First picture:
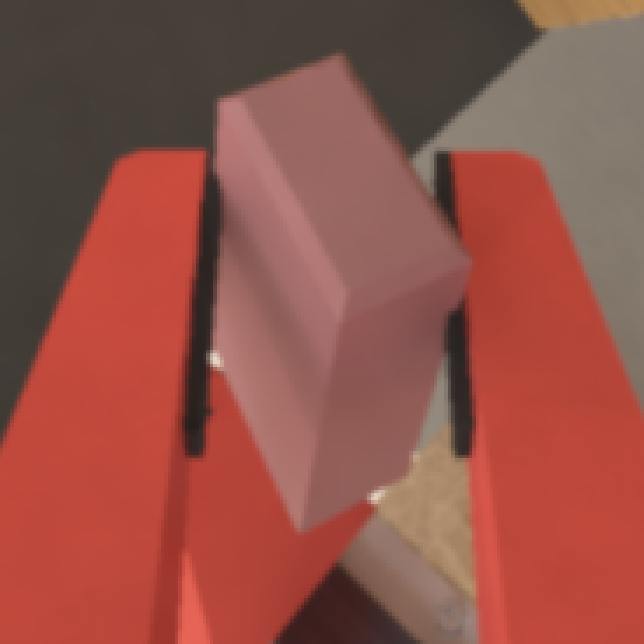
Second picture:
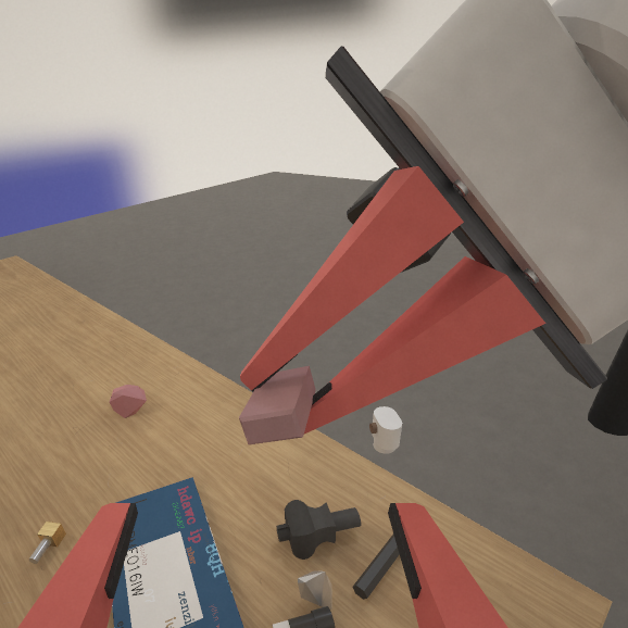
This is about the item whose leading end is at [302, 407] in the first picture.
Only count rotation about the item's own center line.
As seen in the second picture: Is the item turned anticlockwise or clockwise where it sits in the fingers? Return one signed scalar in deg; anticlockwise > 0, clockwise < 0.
-28.0
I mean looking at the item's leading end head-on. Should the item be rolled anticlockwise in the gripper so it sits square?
yes
